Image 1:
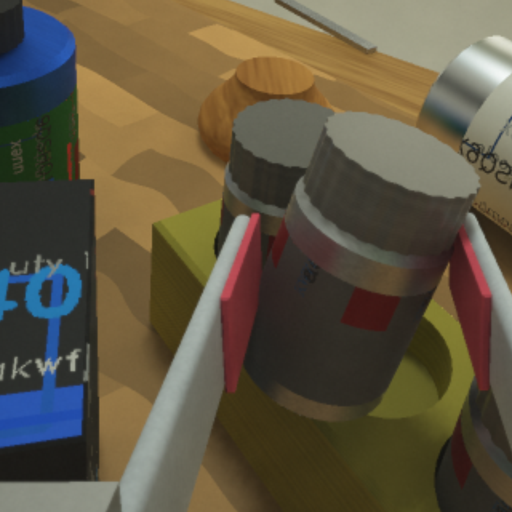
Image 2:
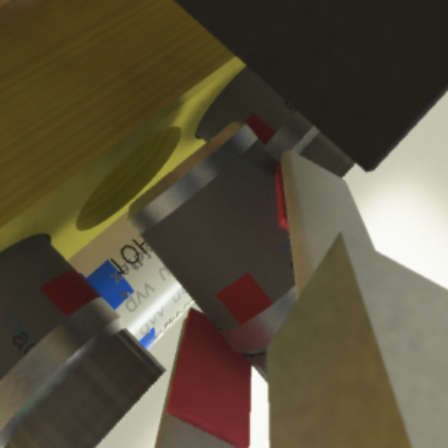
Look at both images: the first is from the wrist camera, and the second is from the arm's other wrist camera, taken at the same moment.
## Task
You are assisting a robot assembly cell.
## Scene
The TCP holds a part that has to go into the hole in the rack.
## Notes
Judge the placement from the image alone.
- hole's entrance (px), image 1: x=380, y=352
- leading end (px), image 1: x=310, y=364
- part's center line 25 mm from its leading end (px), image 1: x=352, y=266
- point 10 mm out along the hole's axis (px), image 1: x=388, y=322
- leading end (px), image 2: x=181, y=163
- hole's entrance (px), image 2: x=131, y=178
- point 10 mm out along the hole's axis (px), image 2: x=160, y=206
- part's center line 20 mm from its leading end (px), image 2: x=240, y=235
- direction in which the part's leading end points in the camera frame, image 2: [-0.63, -0.78, -0.03]
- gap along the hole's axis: 10 mm
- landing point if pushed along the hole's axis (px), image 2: x=147, y=130
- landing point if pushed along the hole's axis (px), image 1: x=303, y=397
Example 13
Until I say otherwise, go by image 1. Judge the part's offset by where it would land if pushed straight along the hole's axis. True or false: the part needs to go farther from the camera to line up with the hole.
True
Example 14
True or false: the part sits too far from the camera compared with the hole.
False
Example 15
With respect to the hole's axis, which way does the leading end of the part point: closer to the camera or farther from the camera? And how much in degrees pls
11° closer
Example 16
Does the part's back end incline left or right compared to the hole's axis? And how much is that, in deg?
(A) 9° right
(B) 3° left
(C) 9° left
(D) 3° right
A
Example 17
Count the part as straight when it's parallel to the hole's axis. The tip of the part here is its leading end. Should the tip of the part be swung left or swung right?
It should be swung right.
